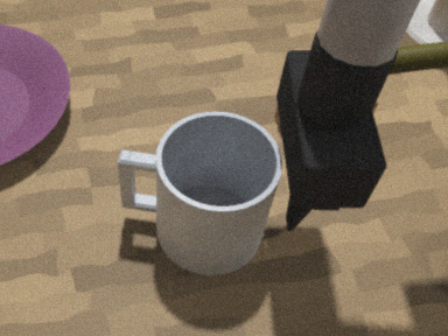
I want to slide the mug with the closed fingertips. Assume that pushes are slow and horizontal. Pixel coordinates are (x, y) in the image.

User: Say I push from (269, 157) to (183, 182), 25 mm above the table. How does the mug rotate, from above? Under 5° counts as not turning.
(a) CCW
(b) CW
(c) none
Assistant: a

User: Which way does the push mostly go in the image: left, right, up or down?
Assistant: left
